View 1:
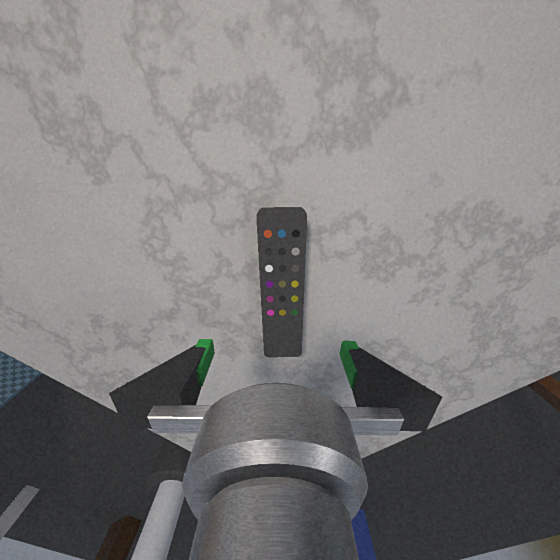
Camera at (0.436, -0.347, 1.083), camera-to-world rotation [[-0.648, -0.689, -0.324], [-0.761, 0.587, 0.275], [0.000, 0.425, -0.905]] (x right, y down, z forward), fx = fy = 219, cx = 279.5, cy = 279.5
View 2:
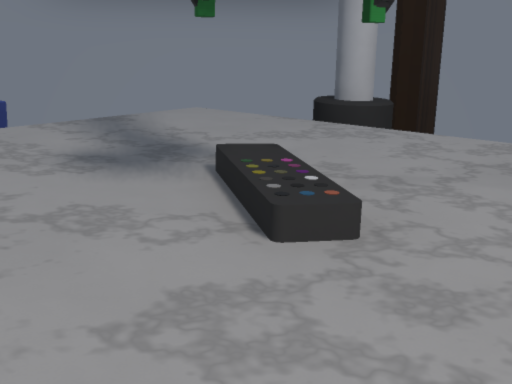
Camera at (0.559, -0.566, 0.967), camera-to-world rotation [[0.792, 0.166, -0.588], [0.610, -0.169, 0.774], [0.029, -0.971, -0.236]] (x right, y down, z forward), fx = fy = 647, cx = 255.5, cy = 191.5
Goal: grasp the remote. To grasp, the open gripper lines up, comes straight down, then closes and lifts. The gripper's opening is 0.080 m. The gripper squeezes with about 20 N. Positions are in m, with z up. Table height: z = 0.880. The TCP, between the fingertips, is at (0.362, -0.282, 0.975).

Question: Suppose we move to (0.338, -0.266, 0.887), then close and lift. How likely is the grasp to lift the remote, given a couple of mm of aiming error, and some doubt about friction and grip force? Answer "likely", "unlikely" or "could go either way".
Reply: likely

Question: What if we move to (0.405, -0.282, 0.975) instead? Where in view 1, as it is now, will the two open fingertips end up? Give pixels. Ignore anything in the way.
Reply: (158, 302) and (298, 304)

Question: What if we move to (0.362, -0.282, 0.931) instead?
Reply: (228, 308) and (326, 309)

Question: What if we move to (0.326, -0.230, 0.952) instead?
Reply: (211, 382) and (305, 383)

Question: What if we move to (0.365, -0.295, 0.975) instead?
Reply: (224, 333) and (354, 335)

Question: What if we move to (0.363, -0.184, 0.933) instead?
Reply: (154, 367) and (240, 368)

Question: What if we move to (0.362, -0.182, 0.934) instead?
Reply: (152, 369) and (238, 370)

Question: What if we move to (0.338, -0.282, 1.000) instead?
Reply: (234, 400) and (374, 402)

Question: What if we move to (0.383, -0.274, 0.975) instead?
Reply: (179, 333) and (310, 335)
